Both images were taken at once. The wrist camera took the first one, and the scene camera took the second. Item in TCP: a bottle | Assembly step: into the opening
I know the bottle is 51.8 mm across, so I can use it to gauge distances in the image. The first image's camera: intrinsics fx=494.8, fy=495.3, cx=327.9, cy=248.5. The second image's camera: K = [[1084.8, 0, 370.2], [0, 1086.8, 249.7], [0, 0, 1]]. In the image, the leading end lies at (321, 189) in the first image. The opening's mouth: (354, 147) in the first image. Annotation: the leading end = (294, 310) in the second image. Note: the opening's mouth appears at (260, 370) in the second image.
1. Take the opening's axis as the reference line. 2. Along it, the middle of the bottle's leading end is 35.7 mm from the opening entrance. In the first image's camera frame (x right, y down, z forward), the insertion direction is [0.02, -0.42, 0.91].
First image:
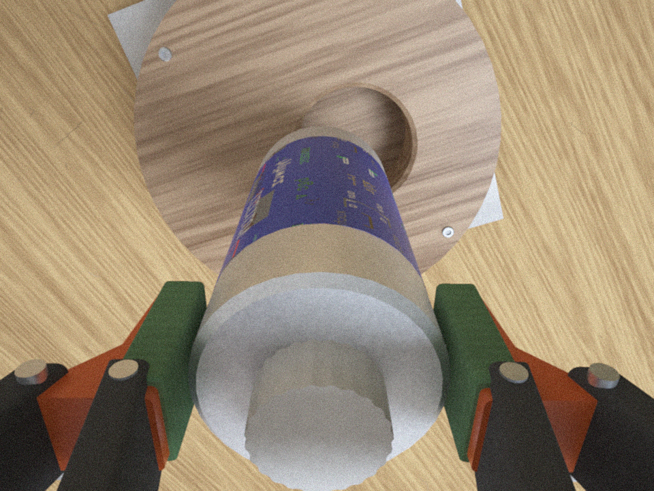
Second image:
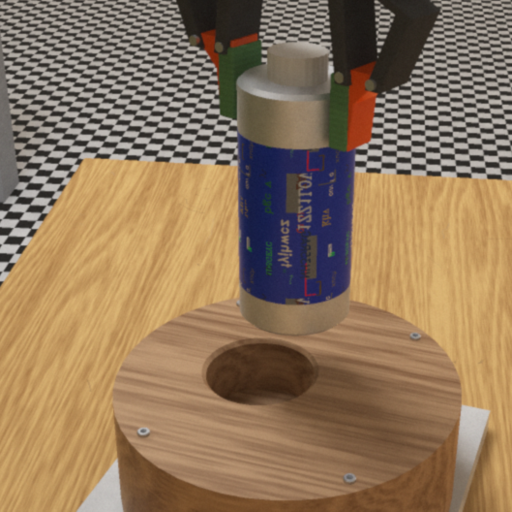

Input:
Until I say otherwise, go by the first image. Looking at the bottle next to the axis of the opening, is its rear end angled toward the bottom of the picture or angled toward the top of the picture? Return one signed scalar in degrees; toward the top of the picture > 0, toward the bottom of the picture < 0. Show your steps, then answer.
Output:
Leading end at (321, 189)
50 mm back along its center line: (321, 246)
If it were straight, that would be at (316, 240)
The difference has a component of 5.8 px toward the bottom of the picture
At about 2.97 px/mm, that's 5.8 / 2.97 = 2.0 mm
Its rear end leans asin(2.0 / 50) = 2° that way, so its leading end points toward the top of the picture
=> -2

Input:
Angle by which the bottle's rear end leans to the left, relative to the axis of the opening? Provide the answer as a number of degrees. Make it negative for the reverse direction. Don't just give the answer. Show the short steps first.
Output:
Leading end at (321, 189)
50 mm back along its center line: (321, 246)
If it were straight, that would be at (316, 240)
The difference has a component of 4.4 px to the right
At about 3.25 px/mm, that's 4.4 / 3.25 = 1.4 mm
Its rear end leans asin(1.4 / 50) = 2° that way, so its leading end points to the left
=> -2

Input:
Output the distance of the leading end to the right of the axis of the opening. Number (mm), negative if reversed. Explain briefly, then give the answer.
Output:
Leading end at (321, 189), opening at (354, 147)
Gap along the axis ≈ 35.7 mm
Pushed straight in, it lands at (324, 165)
Its miss has a component of 30.7 px to the left
Scale that way ≈ 2.17 px/mm
Offset = 30.7 / 2.17 = 14.1 mm
=> -14.1

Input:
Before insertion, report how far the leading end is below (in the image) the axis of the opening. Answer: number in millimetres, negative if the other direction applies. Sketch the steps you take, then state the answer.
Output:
Leading end at (321, 189), opening at (354, 147)
Gap along the axis ≈ 35.7 mm
Pushed straight in, it lands at (324, 165)
Its miss has a component of 18.1 px toward the bottom of the picture
Scale that way ≈ 2.14 px/mm
Offset = 18.1 / 2.14 = 8.5 mm
=> 8.5
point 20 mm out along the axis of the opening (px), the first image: (356, 159)
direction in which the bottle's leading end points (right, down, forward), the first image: [-0.01, -0.45, 0.89]
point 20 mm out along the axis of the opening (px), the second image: (260, 335)
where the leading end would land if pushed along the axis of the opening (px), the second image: (294, 372)

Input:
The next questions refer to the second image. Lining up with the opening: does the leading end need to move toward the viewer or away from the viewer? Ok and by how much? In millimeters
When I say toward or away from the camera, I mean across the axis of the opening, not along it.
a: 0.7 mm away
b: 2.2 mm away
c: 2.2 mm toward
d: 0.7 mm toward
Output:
b

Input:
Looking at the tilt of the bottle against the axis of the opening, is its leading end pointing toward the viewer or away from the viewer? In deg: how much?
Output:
toward, 3°

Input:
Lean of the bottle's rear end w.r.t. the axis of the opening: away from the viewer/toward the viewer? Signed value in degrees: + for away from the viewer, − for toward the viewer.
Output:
3
